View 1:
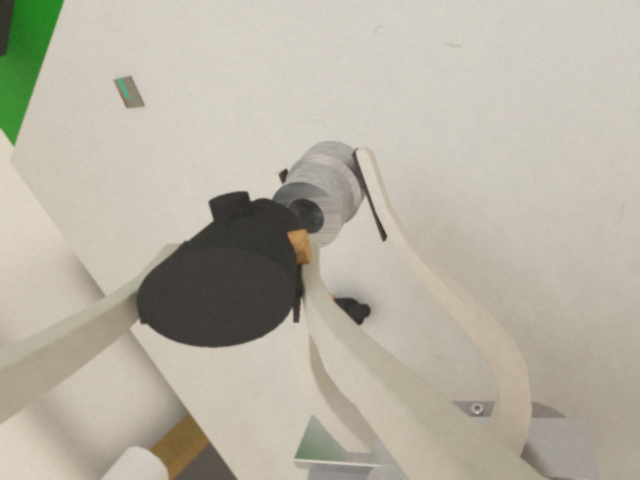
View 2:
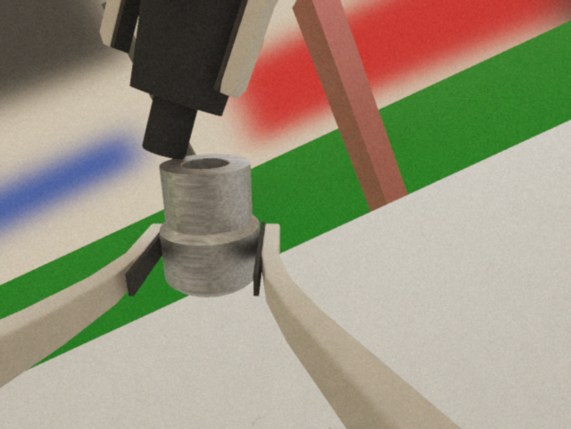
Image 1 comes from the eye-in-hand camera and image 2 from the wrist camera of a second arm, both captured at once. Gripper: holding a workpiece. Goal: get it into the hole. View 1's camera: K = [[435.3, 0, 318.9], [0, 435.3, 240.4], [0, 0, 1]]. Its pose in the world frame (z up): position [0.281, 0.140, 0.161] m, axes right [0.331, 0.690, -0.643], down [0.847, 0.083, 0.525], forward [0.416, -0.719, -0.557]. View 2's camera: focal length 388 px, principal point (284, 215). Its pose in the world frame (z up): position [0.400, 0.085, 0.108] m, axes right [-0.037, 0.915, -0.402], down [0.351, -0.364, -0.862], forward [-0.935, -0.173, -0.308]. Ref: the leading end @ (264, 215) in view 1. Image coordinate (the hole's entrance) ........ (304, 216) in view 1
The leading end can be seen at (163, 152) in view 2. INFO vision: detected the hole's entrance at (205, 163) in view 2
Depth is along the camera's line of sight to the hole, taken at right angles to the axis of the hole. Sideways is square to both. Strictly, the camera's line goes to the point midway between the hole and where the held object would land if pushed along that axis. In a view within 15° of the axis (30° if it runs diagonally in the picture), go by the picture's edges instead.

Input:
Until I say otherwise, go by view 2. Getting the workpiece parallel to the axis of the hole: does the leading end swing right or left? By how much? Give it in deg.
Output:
19° right

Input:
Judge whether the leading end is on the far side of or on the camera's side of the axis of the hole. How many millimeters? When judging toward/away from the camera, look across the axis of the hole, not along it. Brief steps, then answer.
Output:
View 2: leading end at (163, 152), hole at (205, 163)
View 1: leading end at (264, 215), hole at (304, 216)
Let g be the gap along the axis, d the offset away from view 2's camera, and s the offset to the right in view 2
s ≈ -8.5 mm
In view 2 it looks 2.7 mm out along the axis: 0.98 g + 0.22 d + 0.01 s = 2.7
In view 1 it looks -8.5 mm across the axis (right is positive): -0.93 d + 0.36 s = -8.5
Solving: g = 1.5 mm, d = 5.8 mm
Answer: 5.8 mm to the far side

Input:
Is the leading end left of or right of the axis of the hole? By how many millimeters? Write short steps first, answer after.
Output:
Leading end at (163, 152), hole at (205, 163)
Gap along the axis ≈ 1.6 mm
Pushed straight in, it lands at (164, 159)
Its miss has a component of 40.6 px left
Scale that way ≈ 4.78 px/mm
Offset = 40.6 / 4.78 = 8.5 mm
Answer: 8.5 mm left
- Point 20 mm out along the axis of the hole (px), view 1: (272, 260)
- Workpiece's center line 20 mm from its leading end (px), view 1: (248, 243)
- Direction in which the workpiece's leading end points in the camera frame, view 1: [0.06, -0.35, 0.93]
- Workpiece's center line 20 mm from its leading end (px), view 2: (186, 59)
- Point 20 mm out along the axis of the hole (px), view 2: (197, 61)
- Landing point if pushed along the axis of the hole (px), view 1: (267, 212)

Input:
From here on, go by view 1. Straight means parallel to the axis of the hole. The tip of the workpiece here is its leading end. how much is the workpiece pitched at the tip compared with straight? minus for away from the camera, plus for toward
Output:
-19°

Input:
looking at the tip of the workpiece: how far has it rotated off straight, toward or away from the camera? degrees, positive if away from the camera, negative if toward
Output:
+19°
